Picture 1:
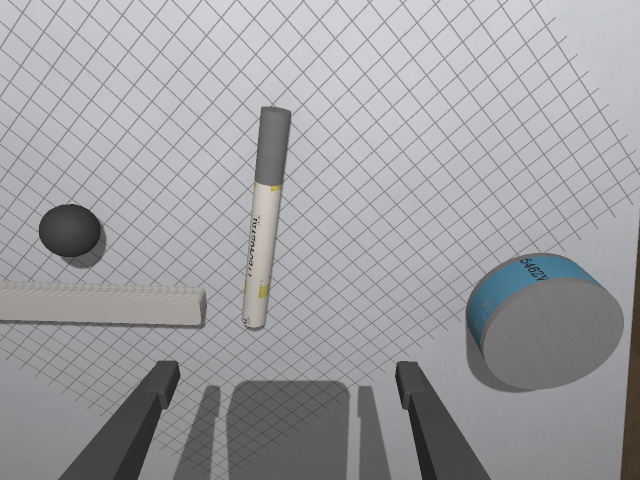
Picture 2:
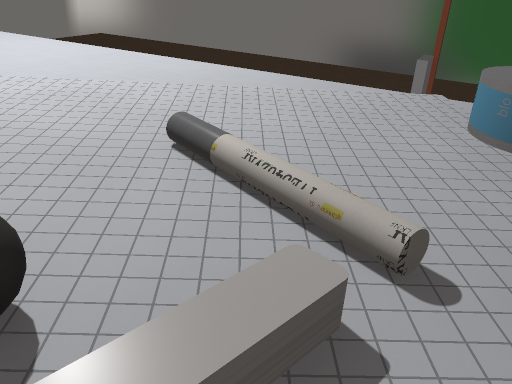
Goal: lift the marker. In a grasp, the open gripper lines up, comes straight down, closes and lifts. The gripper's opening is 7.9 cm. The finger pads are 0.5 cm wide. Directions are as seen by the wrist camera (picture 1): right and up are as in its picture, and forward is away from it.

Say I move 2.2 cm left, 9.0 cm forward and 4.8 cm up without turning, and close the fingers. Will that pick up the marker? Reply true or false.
false

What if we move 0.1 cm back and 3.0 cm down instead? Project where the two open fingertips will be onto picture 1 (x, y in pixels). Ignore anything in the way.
[179, 453] and [397, 453]

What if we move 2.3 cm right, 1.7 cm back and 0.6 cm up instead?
[233, 367] and [476, 367]
